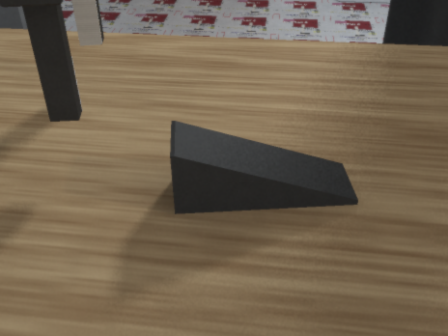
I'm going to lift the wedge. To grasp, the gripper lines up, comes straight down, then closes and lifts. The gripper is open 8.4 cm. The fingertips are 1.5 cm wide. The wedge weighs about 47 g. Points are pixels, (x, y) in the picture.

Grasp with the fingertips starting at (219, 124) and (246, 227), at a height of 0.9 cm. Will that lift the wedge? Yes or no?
Yes
